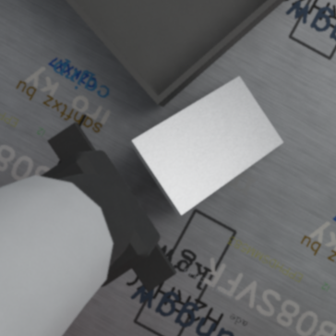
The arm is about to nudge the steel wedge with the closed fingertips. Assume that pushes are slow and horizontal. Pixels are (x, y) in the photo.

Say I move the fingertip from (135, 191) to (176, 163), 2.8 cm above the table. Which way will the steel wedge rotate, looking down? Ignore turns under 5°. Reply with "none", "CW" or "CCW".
none
